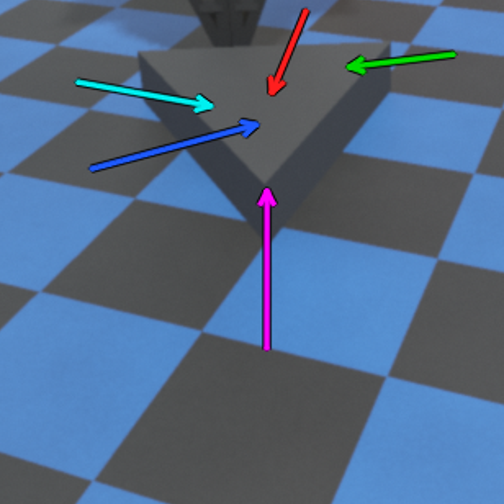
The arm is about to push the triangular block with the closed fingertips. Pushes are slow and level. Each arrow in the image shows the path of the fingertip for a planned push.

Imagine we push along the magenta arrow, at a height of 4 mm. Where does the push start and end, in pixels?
From [266, 348] to [267, 190]

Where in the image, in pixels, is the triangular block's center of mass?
[266, 110]

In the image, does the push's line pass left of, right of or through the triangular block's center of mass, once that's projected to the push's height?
Through it

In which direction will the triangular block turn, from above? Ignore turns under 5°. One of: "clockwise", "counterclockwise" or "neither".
neither
